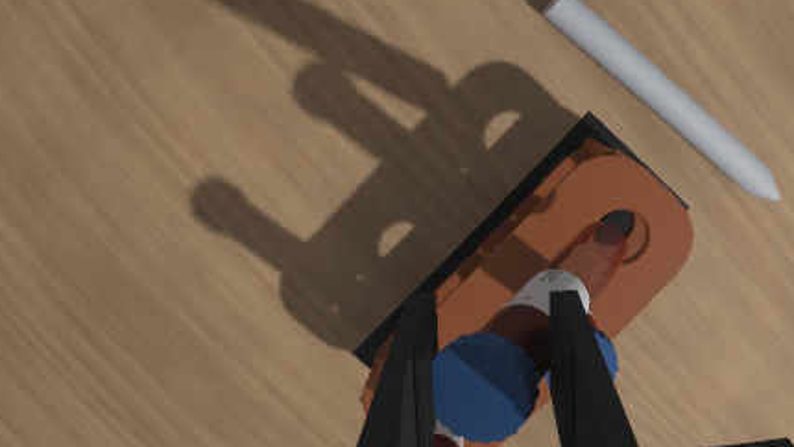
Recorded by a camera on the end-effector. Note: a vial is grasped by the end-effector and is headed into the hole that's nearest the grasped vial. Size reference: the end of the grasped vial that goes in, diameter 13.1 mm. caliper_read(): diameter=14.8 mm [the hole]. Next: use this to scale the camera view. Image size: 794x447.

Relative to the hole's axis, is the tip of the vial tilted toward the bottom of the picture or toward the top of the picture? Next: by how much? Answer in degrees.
1.1 degrees up
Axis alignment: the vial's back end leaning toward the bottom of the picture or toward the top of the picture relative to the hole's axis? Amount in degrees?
1.1 degrees down
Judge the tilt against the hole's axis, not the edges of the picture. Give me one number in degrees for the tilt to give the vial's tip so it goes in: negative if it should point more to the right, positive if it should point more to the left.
+19.6°
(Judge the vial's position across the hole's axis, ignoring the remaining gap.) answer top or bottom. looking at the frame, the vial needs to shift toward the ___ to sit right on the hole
bottom
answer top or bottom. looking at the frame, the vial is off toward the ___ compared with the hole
top
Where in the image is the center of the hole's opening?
(620, 236)
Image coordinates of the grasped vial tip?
(602, 245)
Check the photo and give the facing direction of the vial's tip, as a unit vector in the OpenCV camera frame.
[0.32, -0.02, 0.95]
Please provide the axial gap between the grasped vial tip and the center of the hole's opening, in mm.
16.5
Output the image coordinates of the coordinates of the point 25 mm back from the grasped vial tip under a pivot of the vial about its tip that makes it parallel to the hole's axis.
(618, 272)
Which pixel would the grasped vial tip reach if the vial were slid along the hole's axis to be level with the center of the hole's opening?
(593, 231)
